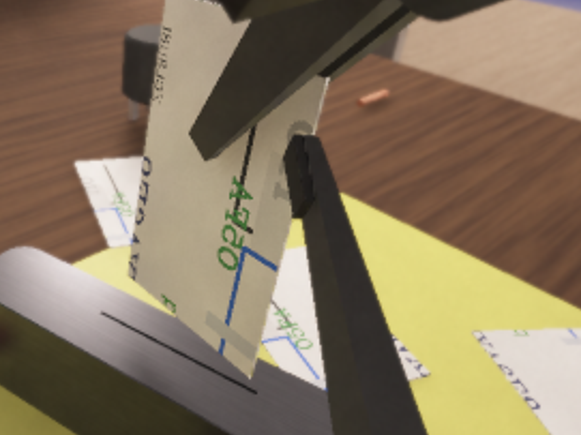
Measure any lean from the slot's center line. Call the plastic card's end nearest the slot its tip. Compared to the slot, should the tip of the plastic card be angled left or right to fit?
Right.

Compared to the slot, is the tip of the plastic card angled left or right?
Left.

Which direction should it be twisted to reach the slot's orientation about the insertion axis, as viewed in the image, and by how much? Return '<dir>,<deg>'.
counterclockwise,19.6

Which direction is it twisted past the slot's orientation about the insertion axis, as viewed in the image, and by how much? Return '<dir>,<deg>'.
clockwise,19.6

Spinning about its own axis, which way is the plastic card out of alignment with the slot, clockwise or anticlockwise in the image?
It's out clockwise.

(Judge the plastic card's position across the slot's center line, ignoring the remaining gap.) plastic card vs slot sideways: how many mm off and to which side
2 mm, right

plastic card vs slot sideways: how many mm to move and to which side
2 mm, left

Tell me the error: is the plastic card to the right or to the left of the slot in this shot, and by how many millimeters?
To the right, 2 millimeters

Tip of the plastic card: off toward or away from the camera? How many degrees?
Toward, 6.8°

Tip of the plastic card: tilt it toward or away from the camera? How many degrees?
Away, 6.8°

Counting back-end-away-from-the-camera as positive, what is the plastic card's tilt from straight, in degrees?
6.8 degrees
